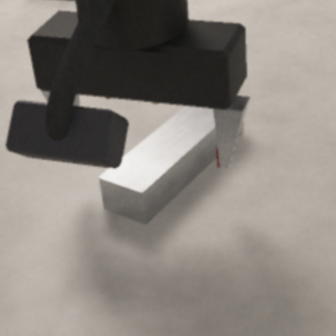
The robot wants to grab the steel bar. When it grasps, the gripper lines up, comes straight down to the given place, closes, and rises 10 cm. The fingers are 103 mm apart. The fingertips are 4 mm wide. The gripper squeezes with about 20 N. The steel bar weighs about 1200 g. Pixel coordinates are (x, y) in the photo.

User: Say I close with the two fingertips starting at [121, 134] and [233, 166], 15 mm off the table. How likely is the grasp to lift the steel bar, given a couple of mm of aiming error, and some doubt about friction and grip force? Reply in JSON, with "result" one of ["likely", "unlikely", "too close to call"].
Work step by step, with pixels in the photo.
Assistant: Way in: clear.
The fingers overlap it by 13 mm from their tips.
Width at the pads: 38 mm
Once gripped, the pads press on it head-on.
Weight: about 1200 g
Center of mass: [176, 152], 1 mm horizontally from the middle of where it's gripped
The pads can hold that.
Answer: {"result": "likely"}
